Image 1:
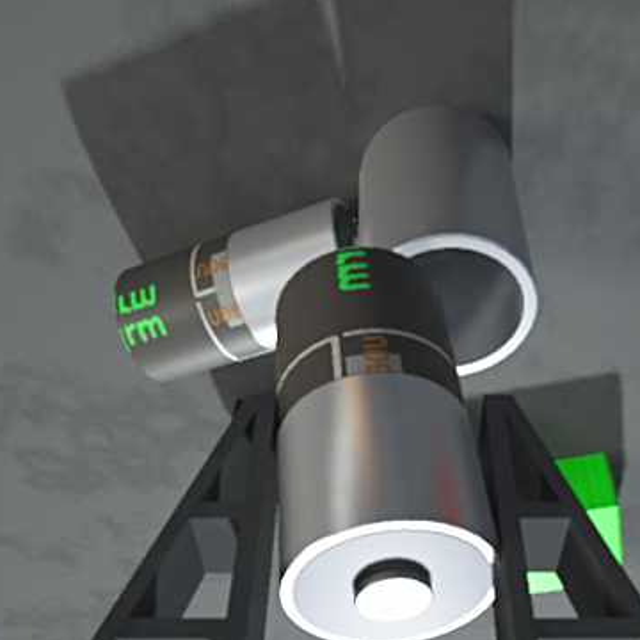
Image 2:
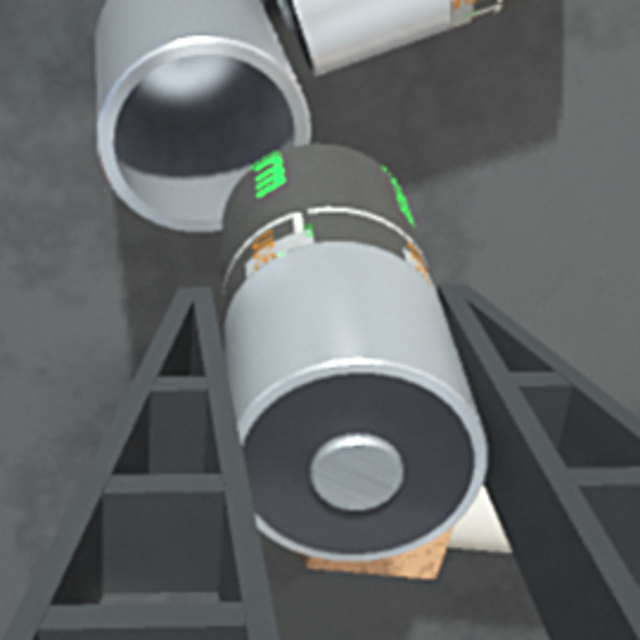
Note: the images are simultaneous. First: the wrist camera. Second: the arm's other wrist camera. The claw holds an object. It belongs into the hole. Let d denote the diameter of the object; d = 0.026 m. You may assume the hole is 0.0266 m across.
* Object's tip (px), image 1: [359, 315]
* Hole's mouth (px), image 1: [446, 312]
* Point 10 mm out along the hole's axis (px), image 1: [450, 351]
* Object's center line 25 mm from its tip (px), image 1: [373, 432]
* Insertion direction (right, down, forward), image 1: [0.00, -0.74, 0.67]
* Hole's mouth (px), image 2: [204, 140]
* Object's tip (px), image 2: [314, 226]
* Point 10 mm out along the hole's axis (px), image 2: [210, 170]
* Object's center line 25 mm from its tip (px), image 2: [331, 327]
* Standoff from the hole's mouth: 1.11 cm
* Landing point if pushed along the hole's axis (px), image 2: [300, 190]
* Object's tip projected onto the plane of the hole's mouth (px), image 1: [360, 272]

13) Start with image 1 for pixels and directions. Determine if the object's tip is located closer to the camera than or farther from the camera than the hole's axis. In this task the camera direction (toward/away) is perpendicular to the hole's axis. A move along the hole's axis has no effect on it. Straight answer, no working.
Closer

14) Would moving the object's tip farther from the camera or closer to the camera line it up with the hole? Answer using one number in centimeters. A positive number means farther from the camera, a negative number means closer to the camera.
0.91

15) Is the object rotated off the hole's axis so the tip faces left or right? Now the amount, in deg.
5 deg left

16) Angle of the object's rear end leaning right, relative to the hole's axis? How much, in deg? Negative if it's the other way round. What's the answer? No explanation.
5

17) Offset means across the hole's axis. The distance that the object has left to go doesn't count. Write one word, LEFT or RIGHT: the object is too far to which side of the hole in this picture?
LEFT

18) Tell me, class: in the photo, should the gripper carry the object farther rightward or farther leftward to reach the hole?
It should carry it farther rightward.
